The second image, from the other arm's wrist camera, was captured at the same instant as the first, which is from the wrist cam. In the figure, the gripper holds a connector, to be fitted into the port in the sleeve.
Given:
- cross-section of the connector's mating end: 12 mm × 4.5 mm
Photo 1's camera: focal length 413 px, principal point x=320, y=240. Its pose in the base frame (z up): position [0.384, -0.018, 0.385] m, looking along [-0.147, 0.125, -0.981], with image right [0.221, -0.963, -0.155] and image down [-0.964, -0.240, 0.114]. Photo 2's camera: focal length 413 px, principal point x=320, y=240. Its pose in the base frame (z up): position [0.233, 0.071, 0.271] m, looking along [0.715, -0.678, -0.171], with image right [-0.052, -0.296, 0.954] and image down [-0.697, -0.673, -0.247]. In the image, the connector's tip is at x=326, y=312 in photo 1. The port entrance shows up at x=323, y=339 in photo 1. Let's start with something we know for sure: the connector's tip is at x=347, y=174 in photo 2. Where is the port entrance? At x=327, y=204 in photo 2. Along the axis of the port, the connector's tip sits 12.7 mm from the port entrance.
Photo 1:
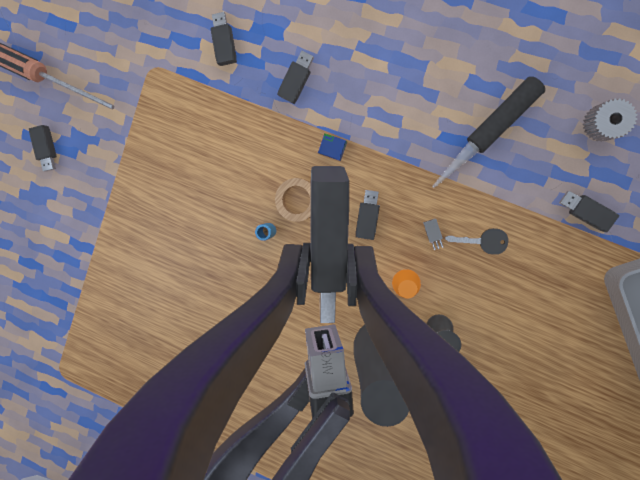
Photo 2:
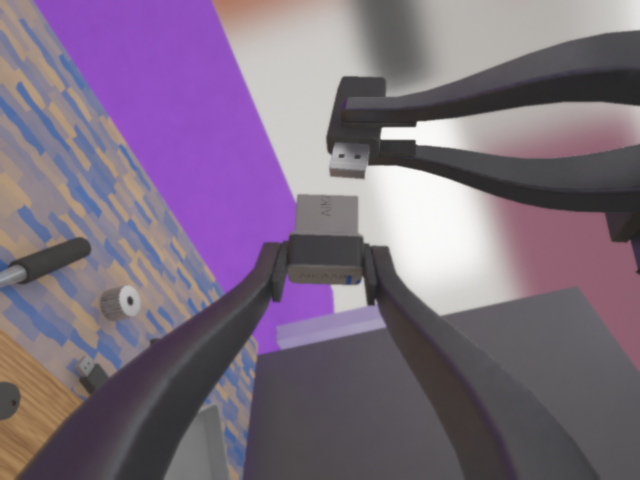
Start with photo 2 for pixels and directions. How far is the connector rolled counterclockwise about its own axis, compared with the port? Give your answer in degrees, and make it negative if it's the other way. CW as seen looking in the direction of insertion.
-5

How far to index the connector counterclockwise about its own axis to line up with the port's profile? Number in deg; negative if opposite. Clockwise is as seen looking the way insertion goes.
5

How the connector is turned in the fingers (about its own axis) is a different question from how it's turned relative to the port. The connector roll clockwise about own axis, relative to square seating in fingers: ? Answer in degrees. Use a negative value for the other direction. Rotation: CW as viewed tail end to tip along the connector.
-4

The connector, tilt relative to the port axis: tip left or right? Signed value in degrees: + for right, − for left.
-8

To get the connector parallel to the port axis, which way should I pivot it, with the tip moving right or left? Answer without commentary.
right

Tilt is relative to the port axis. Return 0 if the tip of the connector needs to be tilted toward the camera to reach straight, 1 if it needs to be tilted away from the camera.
1

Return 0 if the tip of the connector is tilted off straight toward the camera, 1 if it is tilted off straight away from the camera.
0

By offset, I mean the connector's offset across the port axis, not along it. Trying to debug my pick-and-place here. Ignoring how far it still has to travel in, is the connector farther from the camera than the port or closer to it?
Farther

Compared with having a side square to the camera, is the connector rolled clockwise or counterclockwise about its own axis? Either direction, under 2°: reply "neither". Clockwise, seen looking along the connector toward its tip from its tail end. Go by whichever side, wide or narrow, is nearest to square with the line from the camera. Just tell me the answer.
clockwise
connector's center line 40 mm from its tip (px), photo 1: x=329, y=187
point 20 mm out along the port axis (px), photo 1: x=317, y=283
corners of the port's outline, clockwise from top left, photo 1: x=313, y=331, x=328, y=329, x=333, y=348, x=317, y=350
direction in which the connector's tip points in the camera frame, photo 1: [-0.01, 0.92, 0.40]
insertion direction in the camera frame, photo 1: [0.09, 0.96, 0.28]
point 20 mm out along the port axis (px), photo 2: x=329, y=153
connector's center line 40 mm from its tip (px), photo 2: x=362, y=94
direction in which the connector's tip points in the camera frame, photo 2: [-0.17, 0.84, -0.52]
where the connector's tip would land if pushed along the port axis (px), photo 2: x=346, y=207
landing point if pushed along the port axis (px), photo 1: x=330, y=348

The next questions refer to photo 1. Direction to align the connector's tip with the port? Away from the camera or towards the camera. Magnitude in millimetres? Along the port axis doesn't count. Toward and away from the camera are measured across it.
away, 6 mm

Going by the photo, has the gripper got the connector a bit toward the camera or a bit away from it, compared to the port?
A bit toward the camera, 6 mm.

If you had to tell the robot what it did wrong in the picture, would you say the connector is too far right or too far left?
I'd say it's too far right.

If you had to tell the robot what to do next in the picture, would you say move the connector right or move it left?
I'd say move it left.
